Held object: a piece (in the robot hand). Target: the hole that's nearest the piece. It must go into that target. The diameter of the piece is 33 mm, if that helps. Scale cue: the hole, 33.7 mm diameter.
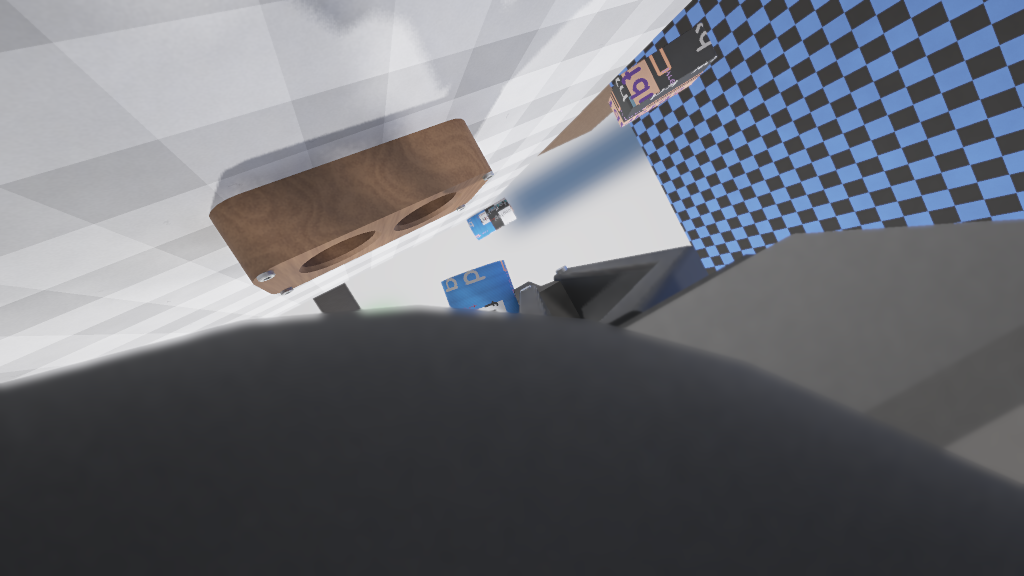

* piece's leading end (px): (472, 270)
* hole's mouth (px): (428, 211)
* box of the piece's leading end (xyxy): [440, 259, 503, 281]
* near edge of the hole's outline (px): (424, 205)
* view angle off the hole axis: 79.2 deg
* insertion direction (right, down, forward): [-0.49, -0.86, -0.10]
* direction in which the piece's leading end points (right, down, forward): [-0.33, -0.94, -0.05]
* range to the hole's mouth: 18.5 cm
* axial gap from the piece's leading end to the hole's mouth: 35.7 mm
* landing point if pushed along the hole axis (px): (435, 206)
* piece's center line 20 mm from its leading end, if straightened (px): (492, 305)

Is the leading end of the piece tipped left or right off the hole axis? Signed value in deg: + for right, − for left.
10.6

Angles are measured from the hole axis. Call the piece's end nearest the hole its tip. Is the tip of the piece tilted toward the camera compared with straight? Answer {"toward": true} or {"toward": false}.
{"toward": false}

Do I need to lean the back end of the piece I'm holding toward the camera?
No.

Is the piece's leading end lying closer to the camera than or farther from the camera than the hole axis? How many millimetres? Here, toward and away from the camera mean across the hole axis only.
Hard to tell from this view: somewhere between 13.0 mm closer and 2.0 mm closer. A closer look or another angle would help.
